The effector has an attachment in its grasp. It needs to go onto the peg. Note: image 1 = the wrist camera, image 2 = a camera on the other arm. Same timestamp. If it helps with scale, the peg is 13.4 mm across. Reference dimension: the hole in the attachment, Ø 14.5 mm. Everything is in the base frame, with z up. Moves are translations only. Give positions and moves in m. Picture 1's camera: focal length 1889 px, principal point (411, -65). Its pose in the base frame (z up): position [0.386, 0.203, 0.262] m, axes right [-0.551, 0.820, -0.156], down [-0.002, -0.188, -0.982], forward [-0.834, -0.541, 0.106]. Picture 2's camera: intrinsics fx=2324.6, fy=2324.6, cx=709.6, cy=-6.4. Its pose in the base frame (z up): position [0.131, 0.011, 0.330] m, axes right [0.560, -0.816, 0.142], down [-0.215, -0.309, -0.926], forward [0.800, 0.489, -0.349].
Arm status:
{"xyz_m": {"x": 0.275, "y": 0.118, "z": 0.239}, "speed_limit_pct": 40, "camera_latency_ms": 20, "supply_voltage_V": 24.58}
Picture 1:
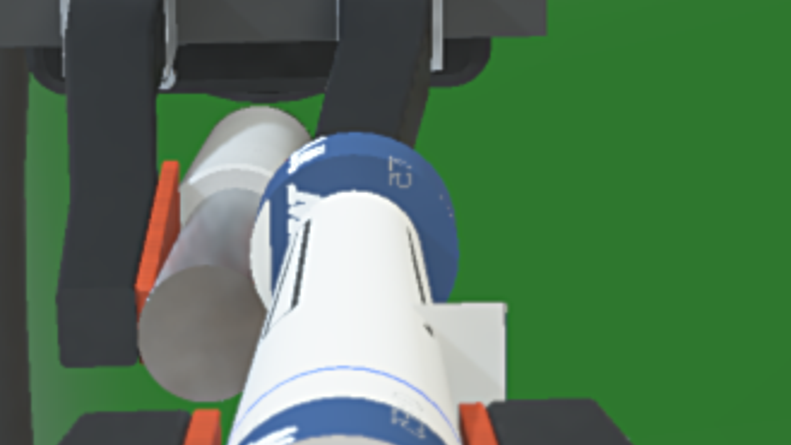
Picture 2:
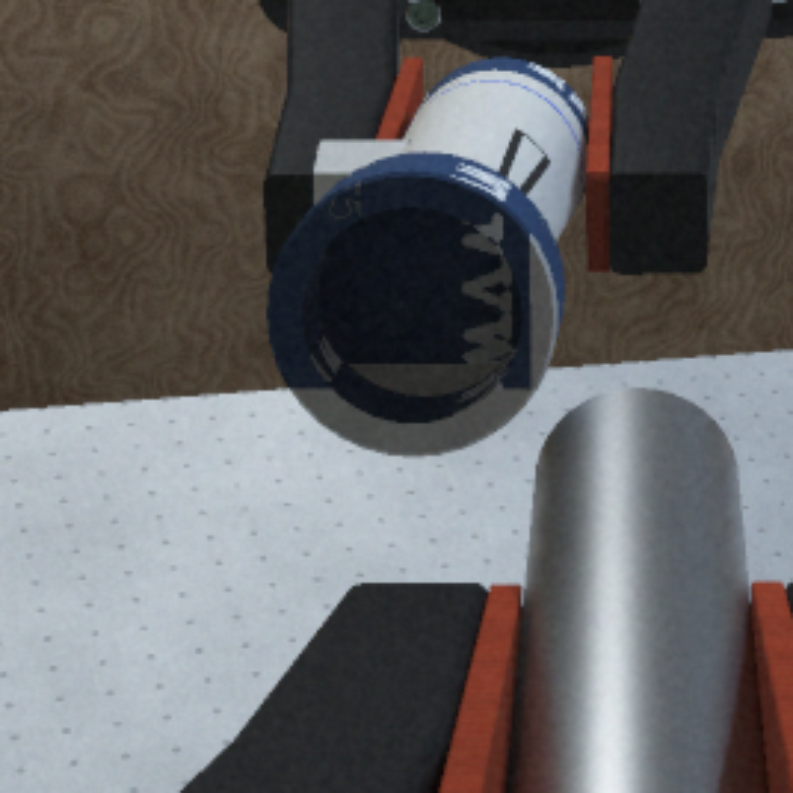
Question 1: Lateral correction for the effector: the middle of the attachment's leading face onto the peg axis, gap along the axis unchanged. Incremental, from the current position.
{"x": 0.009, "y": -0.014, "z": -0.008}
